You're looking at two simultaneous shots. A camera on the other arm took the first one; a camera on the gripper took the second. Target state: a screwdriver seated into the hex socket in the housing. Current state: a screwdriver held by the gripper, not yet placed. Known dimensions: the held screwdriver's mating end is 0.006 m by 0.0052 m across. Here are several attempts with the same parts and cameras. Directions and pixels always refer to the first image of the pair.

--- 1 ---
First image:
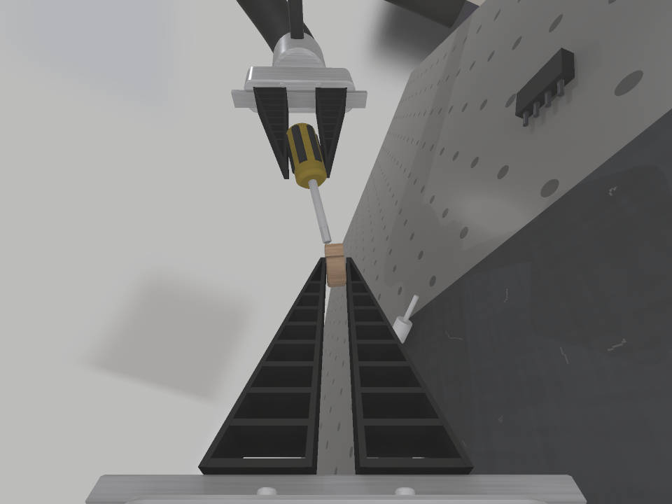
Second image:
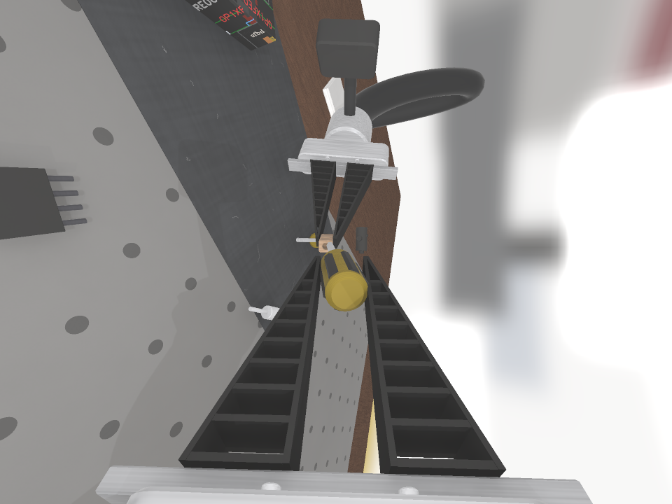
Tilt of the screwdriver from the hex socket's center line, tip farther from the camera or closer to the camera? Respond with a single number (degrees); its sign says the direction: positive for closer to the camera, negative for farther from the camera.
-0.7
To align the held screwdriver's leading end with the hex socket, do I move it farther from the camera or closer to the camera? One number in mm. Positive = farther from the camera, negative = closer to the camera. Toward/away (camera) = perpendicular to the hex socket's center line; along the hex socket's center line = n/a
2
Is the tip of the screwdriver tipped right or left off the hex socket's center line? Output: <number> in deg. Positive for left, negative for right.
-8.2
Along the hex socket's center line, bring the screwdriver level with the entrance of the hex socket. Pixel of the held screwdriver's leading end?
(327, 245)

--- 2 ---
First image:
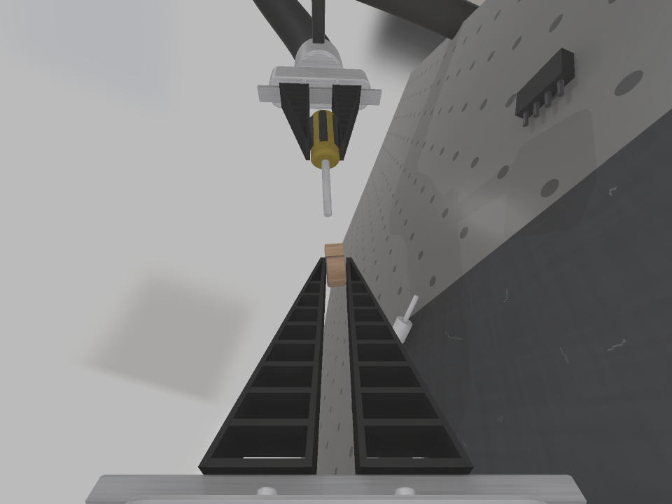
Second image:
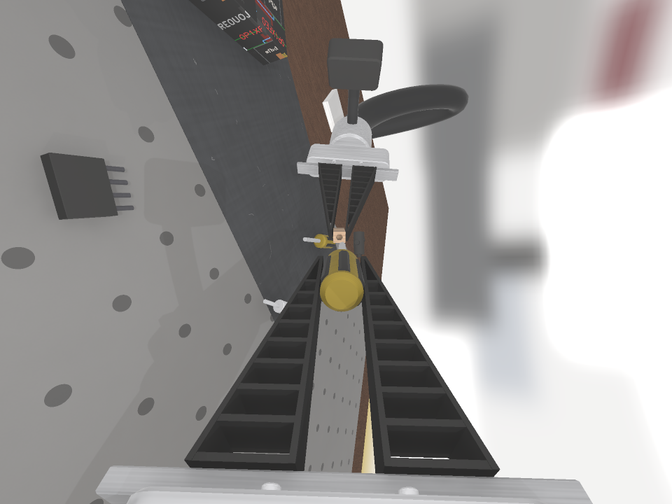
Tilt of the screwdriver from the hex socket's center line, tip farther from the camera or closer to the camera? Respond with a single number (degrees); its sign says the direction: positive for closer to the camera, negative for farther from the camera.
3.3
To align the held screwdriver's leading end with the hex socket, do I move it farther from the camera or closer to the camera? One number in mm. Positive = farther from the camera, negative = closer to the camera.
-2
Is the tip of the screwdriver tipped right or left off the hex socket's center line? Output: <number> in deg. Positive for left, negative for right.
2.3
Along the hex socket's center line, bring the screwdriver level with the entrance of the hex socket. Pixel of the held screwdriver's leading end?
(330, 248)
